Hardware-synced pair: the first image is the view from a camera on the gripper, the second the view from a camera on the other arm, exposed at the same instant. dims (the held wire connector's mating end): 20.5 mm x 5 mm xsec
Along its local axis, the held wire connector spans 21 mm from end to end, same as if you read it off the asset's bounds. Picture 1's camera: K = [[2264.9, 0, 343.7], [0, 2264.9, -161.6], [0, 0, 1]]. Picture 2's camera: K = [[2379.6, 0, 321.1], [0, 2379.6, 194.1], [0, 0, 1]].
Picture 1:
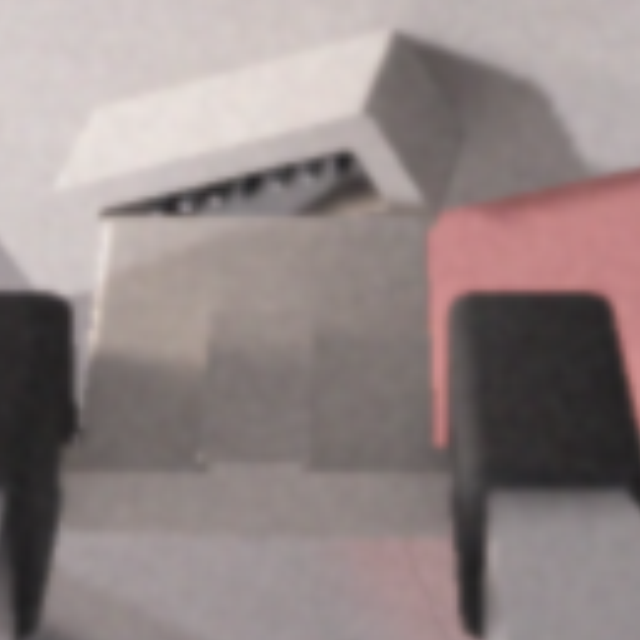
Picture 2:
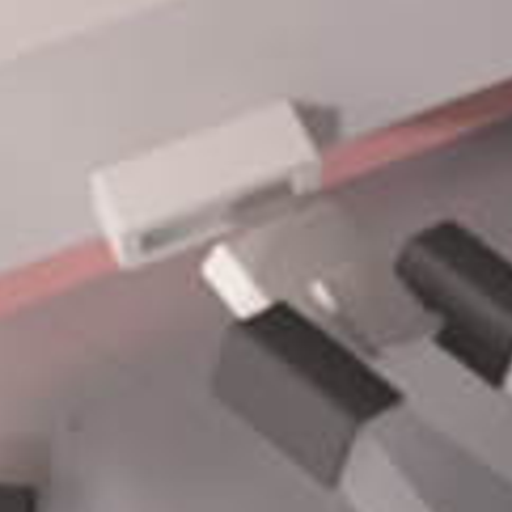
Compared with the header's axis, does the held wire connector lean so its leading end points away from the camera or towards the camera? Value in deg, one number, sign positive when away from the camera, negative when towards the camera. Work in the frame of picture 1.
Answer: 6

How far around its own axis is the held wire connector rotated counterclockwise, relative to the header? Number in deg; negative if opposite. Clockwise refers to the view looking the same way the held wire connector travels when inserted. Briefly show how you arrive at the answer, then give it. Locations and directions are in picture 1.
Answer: Across its leading end, its midline runs from (108, 243) to (426, 243)
Matched to the header, that would run from (132, 299) to (407, 184)
So it's rolled about 29° clockwise
Final answer: -29

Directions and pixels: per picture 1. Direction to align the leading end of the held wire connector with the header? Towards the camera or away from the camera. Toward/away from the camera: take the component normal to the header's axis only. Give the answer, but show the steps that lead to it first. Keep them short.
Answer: Picture 1: leading end at (267, 243), header at (239, 209)
Picture 2: leading end at (266, 231), header at (221, 214)
Let g be the gap along the axis, d the offset away from picture 1's camera, and s the offset to the right in picture 1
s ≈ 2.5 mm
In picture 1 it looks 1.3 mm out along the axis: 0.74 g + 0.67 d - 0.01 s = 1.3
In picture 2 it looks 3.8 mm across the axis (right is positive): -0.86 d + 0.5 s = 3.8
Solving: g = 4.5 mm, d = -3.0 mm
Final answer: away

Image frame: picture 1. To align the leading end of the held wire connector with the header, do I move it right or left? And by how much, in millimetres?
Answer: left, 2.5 mm

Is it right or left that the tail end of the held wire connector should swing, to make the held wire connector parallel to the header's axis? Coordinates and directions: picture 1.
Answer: left

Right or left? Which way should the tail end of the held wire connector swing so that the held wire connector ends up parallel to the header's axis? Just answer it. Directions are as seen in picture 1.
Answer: left
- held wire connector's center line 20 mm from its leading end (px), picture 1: (257, 488)
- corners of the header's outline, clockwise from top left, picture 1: (95, 210), (351, 147), (391, 208), (135, 266)
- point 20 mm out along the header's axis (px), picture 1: (139, 439)
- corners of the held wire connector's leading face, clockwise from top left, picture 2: (218, 244), (329, 194), (310, 220), (199, 270)
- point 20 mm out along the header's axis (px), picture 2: (292, 353)
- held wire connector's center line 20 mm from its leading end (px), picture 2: (372, 358)
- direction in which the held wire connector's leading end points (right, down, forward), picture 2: [-0.63, -0.74, 0.26]
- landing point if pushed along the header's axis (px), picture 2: (251, 202)
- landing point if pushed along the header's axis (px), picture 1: (286, 197)

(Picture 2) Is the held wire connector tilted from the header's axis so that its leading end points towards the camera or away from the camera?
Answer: towards

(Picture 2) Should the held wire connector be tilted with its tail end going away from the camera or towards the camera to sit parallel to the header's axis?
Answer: towards
